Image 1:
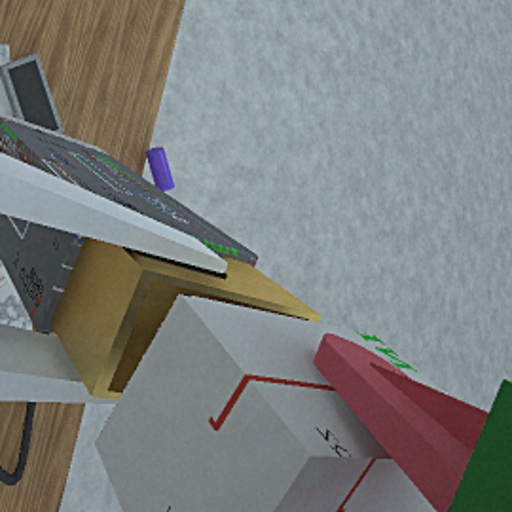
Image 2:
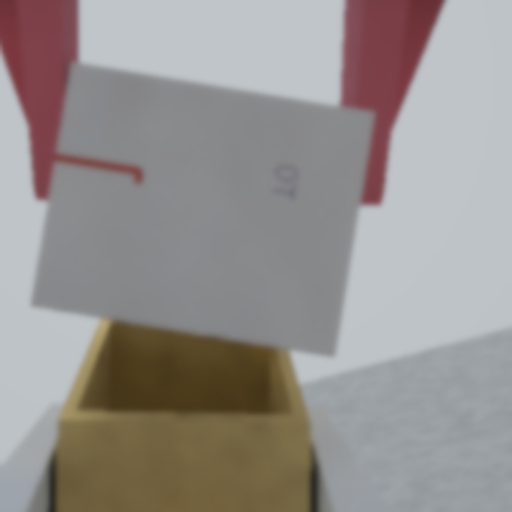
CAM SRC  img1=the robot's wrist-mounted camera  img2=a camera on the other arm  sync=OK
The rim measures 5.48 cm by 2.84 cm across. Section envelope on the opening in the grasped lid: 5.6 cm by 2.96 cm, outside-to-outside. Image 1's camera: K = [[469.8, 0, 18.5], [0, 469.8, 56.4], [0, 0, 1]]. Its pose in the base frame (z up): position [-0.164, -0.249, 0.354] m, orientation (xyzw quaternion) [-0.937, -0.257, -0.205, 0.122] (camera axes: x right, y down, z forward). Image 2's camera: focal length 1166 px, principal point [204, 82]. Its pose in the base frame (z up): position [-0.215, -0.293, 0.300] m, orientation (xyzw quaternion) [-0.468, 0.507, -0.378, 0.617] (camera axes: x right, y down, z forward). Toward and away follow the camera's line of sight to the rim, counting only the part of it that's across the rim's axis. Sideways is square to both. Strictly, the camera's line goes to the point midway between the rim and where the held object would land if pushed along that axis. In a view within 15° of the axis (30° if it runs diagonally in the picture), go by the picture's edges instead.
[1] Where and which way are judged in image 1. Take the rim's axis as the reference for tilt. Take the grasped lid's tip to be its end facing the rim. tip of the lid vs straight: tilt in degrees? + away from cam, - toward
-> -6°

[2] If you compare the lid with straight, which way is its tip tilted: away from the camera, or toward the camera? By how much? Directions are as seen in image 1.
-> Toward the camera, 6 degrees

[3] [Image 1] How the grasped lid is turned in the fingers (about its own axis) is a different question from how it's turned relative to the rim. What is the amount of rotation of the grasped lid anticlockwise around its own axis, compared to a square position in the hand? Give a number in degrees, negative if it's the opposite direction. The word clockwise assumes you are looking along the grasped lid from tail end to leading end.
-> 0

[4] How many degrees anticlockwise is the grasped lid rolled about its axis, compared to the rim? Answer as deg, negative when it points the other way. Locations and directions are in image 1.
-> 0

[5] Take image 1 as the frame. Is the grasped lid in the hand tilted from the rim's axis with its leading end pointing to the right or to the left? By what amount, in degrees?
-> 7 deg right
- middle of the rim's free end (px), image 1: [216, 352]
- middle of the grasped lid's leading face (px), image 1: [248, 382]
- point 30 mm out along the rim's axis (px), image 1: [344, 485]
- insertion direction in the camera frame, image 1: [-0.30, -0.13, 0.94]
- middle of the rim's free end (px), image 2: [188, 360]
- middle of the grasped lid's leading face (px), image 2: [186, 293]
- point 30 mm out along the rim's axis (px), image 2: [192, 139]
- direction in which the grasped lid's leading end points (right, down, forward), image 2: [-0.16, 0.99, -0.04]
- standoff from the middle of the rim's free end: 9.2 mm
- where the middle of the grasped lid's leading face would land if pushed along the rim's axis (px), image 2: [184, 360]
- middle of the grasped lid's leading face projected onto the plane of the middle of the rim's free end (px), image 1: [216, 350]
